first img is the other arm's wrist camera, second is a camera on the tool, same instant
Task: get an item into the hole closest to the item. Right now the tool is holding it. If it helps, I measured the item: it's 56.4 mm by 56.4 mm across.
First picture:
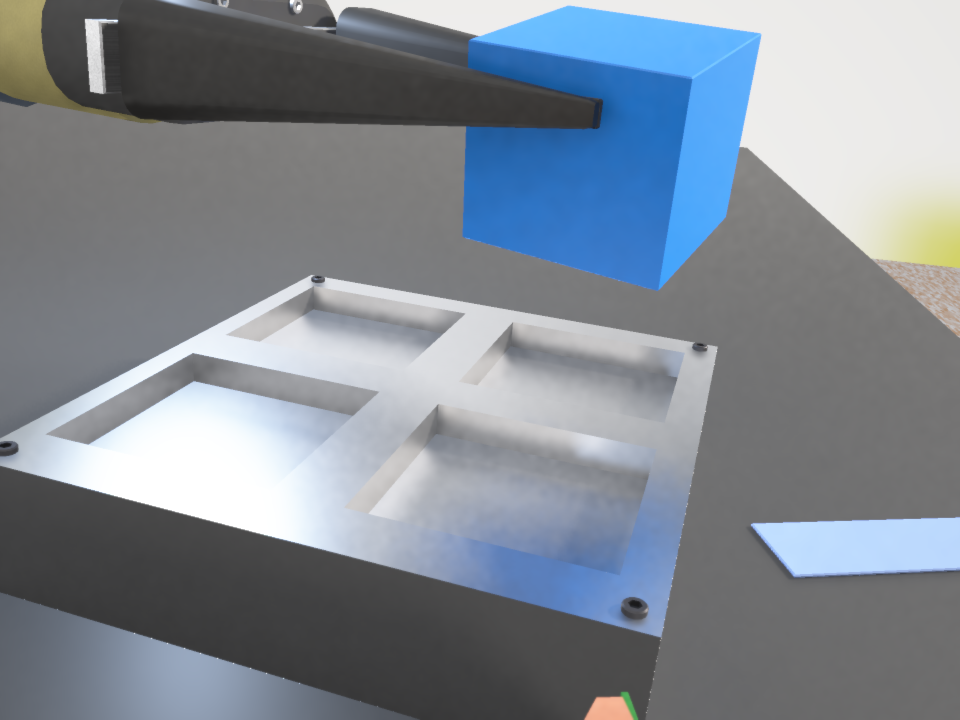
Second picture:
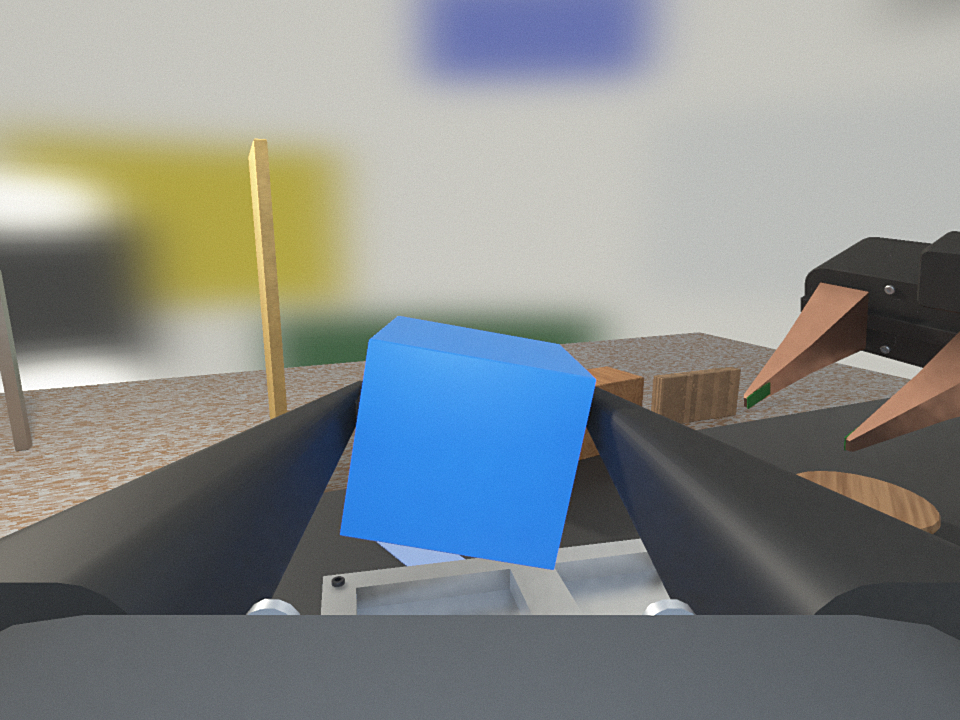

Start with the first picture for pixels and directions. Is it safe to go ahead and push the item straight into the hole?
No. Swing the item's rear end 11° away from the camera, pivoting on its lower end. Roll it 12° counterclockwise, as seen from its rear end. Shift the item 1.2 mm away from the camera. Then push it straight in.

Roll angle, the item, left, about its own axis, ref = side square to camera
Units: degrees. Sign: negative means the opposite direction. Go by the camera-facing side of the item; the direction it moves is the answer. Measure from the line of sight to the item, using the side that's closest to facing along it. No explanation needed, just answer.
21
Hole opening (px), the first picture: [579, 366]
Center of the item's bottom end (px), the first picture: [598, 227]
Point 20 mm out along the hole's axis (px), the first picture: [587, 303]
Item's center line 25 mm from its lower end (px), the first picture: [609, 141]
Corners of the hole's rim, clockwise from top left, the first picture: [513, 321], [684, 352], [664, 422], [458, 381]
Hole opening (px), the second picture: [448, 630]
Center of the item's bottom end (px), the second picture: [450, 507]
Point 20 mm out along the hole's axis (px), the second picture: [447, 575]
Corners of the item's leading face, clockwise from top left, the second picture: [374, 460], [530, 486], [553, 571], [339, 536]
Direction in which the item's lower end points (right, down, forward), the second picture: [-0.18, 0.97, 0.17]
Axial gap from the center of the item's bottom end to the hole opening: 43.0 mm
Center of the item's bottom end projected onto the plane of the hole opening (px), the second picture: [451, 628]
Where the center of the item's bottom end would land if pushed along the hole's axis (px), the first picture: [580, 367]
